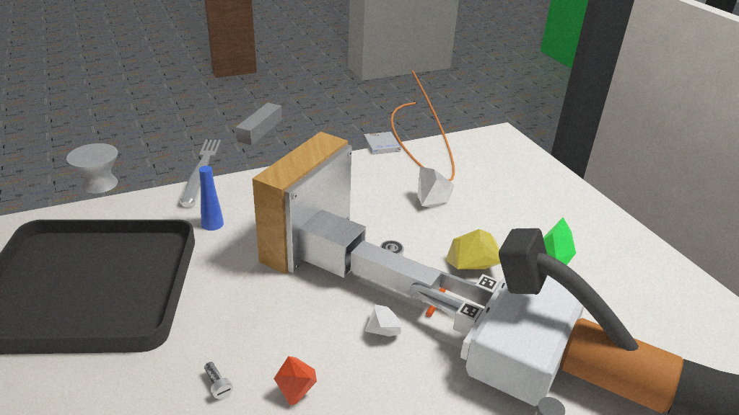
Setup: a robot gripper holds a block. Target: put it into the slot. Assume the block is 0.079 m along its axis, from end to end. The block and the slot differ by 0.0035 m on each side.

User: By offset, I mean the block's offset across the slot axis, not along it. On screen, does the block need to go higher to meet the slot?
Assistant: Yes
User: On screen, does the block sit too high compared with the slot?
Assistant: No
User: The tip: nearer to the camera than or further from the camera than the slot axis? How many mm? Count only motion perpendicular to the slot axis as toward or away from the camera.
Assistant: Can't tell exactly from this view: probably between 4.0 mm nearer and 6.0 mm further. I'd look again from closer, or from another side.
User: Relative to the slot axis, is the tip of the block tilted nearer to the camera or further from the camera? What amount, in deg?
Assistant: 0 degrees
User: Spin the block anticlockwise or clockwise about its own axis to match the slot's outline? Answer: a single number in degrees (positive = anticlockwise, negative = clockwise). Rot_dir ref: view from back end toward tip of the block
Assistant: 0
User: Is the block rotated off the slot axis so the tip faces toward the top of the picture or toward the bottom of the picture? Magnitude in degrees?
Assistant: 0 degrees
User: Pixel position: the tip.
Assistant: [356, 255]
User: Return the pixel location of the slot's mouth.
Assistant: [355, 252]
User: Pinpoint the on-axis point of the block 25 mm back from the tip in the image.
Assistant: [380, 265]
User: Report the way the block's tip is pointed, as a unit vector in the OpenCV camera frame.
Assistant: [-0.86, -0.32, 0.40]
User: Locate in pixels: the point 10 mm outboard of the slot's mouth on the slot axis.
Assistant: [364, 255]
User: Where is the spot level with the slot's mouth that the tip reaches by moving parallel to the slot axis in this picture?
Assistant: [354, 254]
